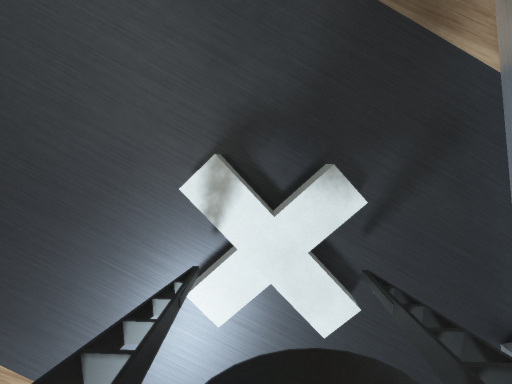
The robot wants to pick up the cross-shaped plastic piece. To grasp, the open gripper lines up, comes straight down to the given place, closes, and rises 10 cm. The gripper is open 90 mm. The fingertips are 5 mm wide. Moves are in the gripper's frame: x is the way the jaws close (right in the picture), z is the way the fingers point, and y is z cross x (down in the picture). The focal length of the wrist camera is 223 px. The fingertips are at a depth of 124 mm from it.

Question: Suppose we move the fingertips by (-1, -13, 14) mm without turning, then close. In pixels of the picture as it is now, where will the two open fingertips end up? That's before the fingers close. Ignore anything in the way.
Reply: (203, 239) and (350, 242)

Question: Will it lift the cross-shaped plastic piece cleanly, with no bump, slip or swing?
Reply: Yes
